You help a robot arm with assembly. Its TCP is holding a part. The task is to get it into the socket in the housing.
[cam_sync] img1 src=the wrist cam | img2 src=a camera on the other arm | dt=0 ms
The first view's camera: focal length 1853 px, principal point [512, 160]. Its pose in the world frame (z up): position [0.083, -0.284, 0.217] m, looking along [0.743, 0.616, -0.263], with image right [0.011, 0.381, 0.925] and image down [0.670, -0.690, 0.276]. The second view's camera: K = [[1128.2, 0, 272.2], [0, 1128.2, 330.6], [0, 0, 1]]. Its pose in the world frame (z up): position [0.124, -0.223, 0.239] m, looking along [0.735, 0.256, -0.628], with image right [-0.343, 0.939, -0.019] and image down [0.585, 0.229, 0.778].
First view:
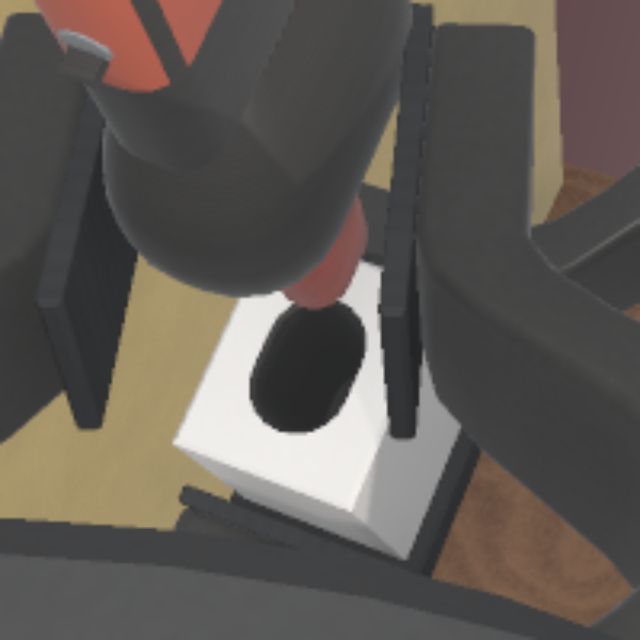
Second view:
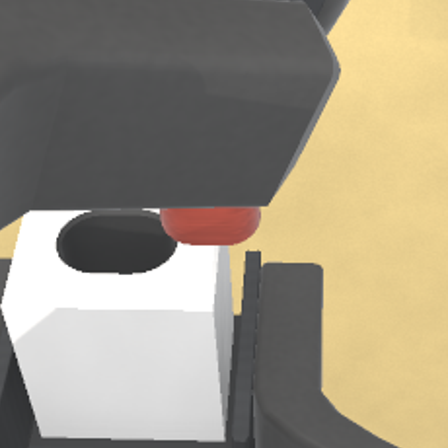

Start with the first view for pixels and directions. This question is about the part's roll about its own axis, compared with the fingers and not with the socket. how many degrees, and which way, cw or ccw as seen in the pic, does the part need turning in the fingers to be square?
19° ccw

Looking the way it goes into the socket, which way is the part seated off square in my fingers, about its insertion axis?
Clockwise

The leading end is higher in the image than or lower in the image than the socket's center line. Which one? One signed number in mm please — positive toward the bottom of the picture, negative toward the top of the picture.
-9

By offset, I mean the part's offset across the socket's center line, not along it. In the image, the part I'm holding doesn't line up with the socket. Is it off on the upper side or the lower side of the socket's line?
upper

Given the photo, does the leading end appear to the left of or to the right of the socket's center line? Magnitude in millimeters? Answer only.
1 mm right

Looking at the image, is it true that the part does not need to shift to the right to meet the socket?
Yes

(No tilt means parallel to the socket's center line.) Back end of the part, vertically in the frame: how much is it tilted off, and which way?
3°, down

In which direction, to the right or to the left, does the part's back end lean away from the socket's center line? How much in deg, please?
8° right

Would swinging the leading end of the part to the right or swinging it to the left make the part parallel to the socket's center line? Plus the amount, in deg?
8° right
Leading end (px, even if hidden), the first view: [322, 255]
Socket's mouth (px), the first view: [307, 364]
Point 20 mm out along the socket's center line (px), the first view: [233, 281]
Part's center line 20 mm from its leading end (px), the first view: [291, 170]
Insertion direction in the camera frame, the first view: [0.15, 0.38, 0.91]
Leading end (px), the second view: [211, 219]
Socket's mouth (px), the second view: [117, 240]
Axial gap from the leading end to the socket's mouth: 1 mm
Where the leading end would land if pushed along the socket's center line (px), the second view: [211, 223]
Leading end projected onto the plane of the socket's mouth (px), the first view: [324, 258]
